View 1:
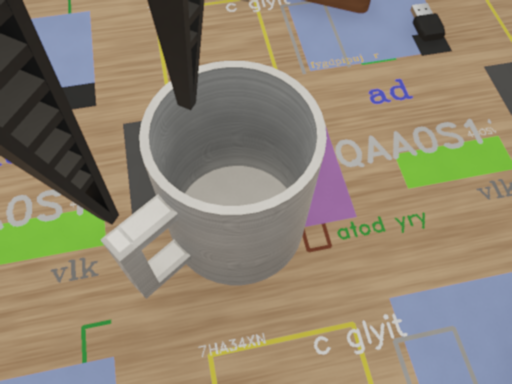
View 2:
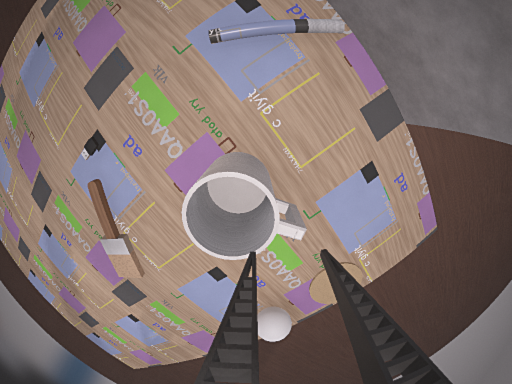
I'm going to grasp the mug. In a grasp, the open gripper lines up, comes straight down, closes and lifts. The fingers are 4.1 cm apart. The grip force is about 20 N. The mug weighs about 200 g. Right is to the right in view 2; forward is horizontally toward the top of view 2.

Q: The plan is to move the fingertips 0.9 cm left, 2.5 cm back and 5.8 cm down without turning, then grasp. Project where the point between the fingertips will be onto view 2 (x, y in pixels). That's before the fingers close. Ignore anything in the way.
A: (267, 238)

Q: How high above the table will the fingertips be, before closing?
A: 6.0 cm

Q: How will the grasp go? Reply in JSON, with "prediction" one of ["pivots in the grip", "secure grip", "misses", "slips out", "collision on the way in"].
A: {"prediction": "collision on the way in"}

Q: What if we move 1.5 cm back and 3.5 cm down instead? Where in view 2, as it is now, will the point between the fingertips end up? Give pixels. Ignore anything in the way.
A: (281, 242)

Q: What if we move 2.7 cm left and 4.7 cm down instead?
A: (247, 220)

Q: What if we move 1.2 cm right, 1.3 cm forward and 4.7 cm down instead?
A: (296, 204)

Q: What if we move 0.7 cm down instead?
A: (287, 247)
